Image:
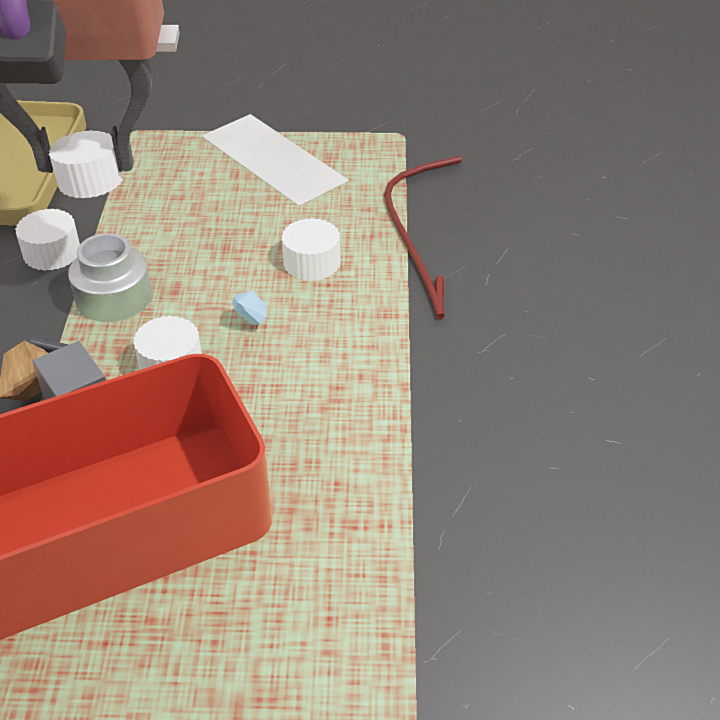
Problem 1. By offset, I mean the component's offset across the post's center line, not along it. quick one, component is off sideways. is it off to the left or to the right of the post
to the right

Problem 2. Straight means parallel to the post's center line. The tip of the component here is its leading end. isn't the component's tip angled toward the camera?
yes

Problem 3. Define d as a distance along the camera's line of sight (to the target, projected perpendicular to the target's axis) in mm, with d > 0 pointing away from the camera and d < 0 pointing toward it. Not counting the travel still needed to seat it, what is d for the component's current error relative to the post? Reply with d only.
1.7

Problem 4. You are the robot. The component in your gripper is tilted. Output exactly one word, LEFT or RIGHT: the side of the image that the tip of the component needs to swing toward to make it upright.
LEFT

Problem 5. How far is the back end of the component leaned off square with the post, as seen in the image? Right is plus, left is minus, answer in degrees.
-2°
